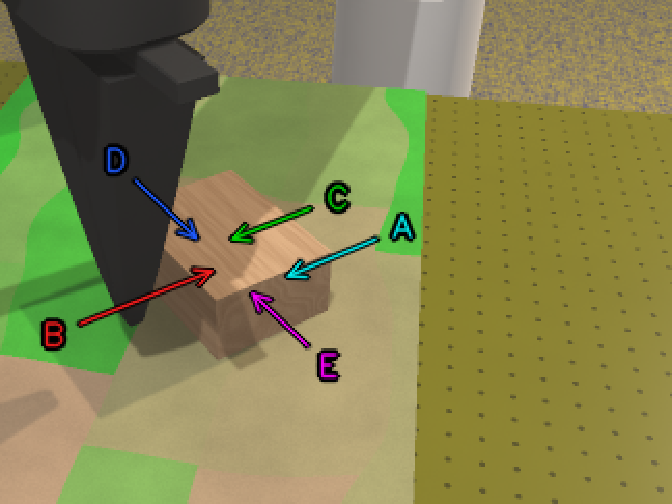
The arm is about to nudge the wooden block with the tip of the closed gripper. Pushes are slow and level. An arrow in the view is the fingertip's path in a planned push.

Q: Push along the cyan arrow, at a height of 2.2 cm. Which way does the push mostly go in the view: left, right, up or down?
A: left

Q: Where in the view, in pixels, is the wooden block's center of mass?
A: [224, 258]

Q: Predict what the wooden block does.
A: It slides, and turns clockwise by about 20° (seen from above).
